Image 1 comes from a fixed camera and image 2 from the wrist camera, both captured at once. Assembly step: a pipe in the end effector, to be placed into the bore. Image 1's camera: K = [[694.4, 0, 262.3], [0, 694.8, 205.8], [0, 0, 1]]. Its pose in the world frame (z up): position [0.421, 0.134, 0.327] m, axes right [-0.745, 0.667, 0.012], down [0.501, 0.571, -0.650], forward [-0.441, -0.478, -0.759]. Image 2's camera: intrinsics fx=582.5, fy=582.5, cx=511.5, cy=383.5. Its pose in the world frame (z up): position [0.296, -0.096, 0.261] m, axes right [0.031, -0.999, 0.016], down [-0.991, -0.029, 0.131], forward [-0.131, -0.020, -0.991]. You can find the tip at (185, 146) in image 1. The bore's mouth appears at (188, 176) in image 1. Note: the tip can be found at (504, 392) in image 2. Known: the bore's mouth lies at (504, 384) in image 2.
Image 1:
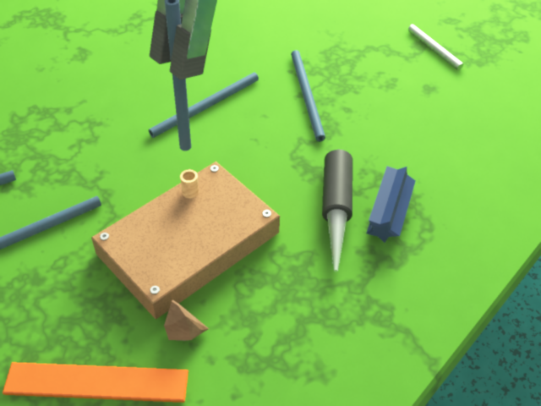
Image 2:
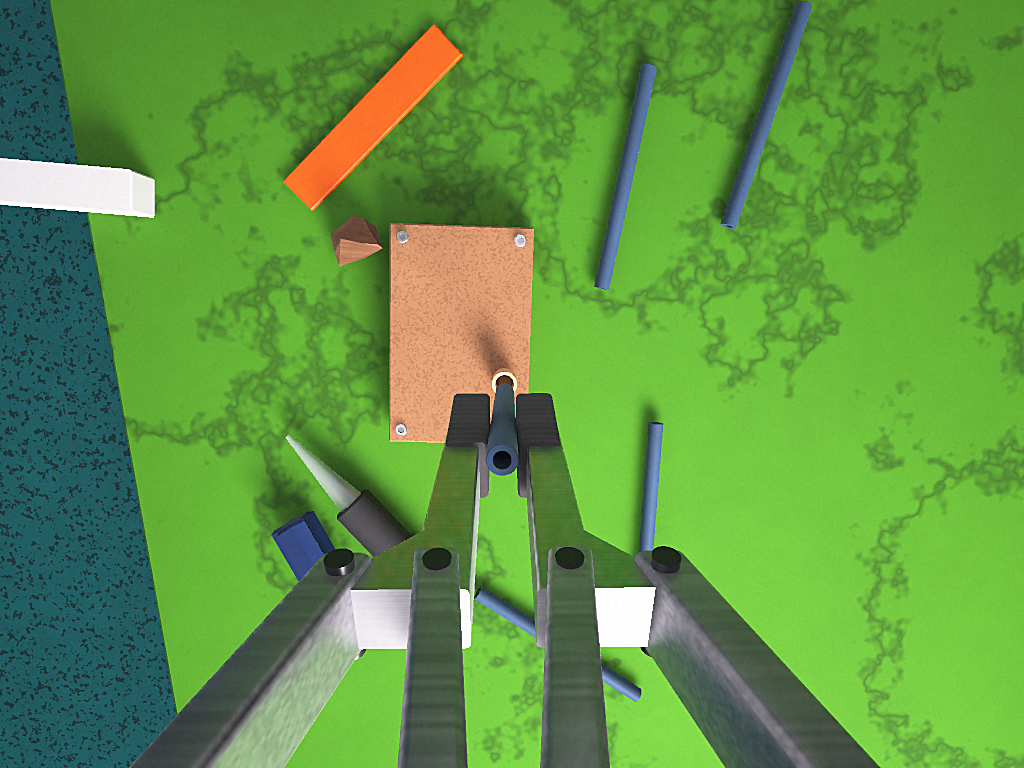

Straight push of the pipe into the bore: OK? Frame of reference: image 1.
Yes. It's lined up and straight, so slide it straight in.
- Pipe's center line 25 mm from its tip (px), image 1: (182, 113)
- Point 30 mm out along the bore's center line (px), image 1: (185, 138)
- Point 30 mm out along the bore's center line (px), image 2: (504, 395)
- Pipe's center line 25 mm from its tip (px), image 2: (504, 403)
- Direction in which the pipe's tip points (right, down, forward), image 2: [-0.01, -0.13, 0.99]
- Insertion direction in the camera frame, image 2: [-0.02, -0.13, 0.99]
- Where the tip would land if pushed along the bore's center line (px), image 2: (504, 383)
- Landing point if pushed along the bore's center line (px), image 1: (188, 176)

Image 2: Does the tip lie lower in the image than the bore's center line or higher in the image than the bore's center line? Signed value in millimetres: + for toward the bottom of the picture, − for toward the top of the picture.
-0.3
